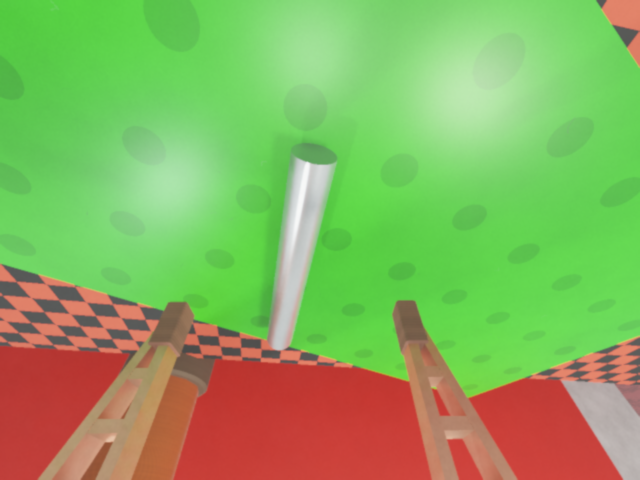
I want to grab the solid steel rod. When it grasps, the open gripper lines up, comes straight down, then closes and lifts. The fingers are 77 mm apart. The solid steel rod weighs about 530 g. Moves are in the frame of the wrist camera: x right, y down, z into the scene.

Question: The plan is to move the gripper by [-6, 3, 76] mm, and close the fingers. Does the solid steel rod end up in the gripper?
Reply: No.

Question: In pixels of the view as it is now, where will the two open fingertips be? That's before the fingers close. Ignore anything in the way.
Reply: [236, 284] and [353, 284]

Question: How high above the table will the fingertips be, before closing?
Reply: 19 mm
